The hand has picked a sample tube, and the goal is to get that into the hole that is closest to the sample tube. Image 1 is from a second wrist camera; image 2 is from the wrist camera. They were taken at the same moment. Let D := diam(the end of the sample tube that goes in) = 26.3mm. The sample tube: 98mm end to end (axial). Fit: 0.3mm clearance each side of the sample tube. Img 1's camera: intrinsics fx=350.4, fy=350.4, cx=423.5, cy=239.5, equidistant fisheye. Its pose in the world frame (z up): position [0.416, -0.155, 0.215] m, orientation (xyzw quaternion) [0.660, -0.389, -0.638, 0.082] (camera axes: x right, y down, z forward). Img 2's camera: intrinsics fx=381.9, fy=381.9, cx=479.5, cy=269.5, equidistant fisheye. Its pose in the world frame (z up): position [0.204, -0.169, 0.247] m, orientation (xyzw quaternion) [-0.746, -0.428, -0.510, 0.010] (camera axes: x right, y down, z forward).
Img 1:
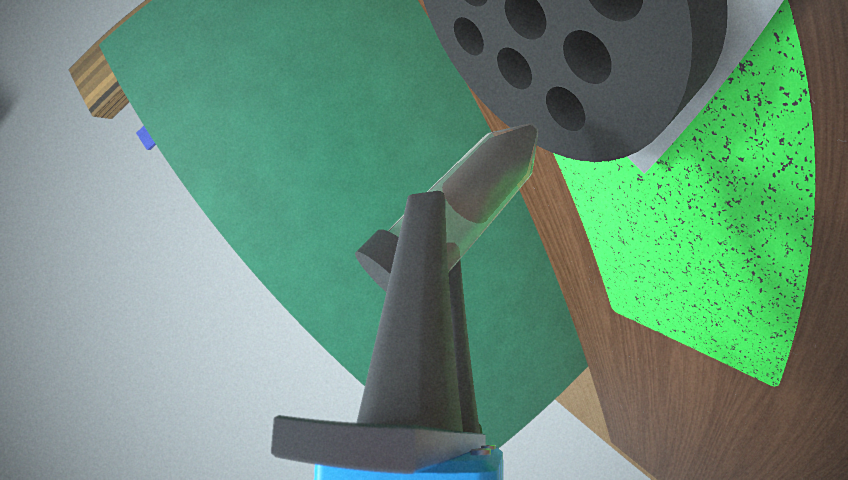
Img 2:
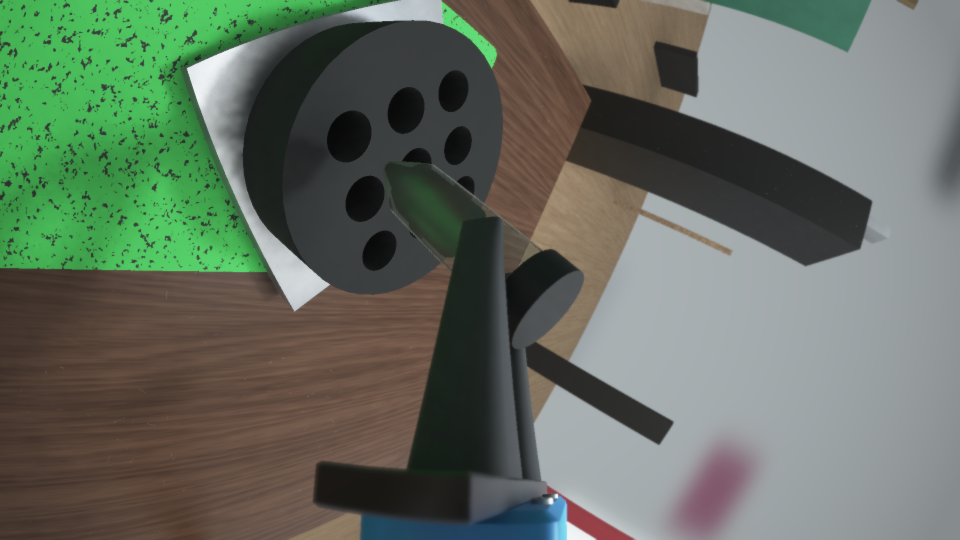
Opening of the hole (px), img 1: (565, 109)
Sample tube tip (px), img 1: (532, 129)
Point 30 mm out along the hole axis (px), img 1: (528, 135)
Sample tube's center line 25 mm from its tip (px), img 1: (504, 159)
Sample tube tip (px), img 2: (389, 167)
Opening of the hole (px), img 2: (350, 136)
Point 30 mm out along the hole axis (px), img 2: (386, 149)
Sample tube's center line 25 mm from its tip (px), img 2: (418, 193)
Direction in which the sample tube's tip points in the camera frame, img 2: [-0.64, -0.60, 0.49]
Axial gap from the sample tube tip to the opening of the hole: 31.7 mm
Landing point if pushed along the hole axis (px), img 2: (350, 152)
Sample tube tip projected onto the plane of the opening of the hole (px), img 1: (571, 101)

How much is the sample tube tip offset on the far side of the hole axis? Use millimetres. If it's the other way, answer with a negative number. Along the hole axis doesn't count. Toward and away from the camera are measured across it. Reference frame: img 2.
4.2

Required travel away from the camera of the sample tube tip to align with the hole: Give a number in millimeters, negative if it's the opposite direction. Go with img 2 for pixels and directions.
-4.2

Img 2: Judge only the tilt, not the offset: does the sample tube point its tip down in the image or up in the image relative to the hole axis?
Up

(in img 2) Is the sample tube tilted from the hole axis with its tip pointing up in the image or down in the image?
Up

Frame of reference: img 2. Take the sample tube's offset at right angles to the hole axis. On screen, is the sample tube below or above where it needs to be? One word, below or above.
below

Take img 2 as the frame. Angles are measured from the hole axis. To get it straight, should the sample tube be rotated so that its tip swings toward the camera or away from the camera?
Toward the camera

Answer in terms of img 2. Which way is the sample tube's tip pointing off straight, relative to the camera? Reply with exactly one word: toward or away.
away

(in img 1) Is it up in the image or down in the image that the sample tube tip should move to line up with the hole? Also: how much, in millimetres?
1.4 mm down
